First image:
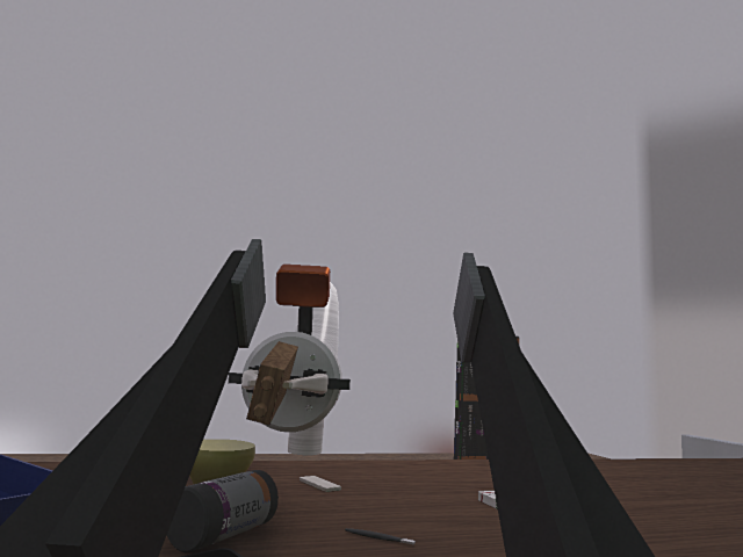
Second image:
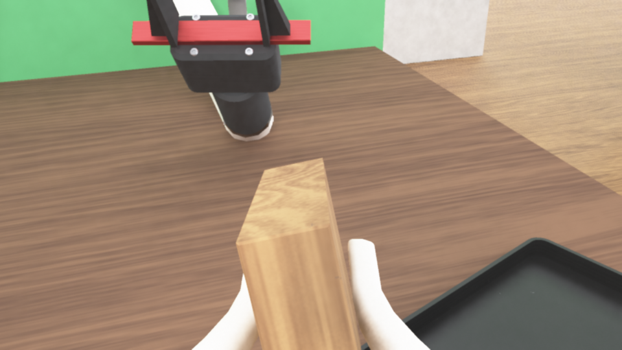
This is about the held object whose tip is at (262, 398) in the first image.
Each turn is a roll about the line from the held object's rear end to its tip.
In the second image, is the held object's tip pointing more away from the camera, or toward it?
away
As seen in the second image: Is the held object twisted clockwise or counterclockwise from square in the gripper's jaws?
counterclockwise
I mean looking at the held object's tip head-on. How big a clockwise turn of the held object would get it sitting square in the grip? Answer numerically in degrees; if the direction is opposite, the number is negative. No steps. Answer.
-12
